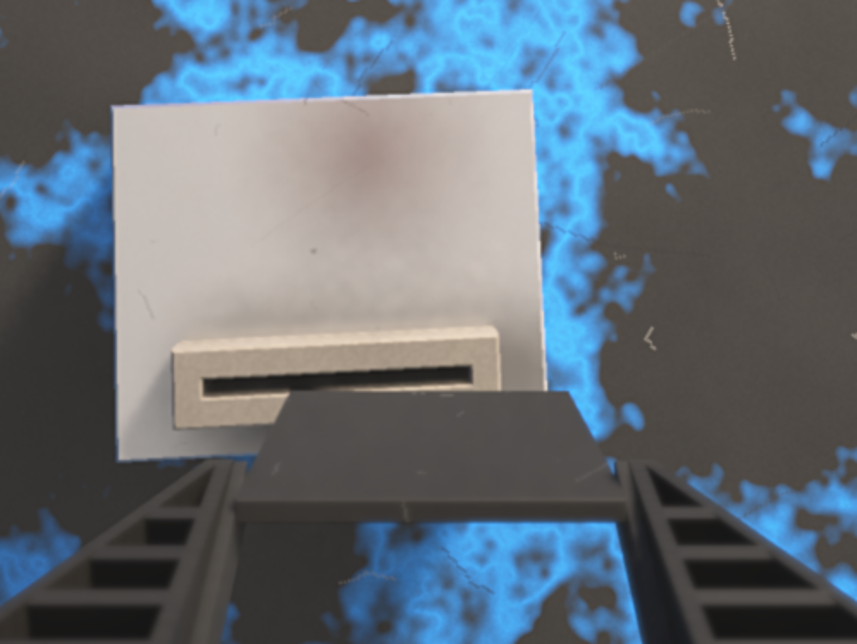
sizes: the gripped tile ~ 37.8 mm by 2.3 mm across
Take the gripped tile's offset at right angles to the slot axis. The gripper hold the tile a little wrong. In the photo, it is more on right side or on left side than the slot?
Right side

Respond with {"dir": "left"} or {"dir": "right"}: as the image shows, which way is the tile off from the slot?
{"dir": "right"}

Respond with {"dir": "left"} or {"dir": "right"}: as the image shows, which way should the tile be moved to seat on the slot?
{"dir": "left"}

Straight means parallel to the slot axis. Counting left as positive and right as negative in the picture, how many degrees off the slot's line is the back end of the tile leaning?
3°

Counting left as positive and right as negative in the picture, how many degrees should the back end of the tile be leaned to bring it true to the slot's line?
-3°

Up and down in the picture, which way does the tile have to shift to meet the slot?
Up

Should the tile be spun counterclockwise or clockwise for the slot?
Counterclockwise
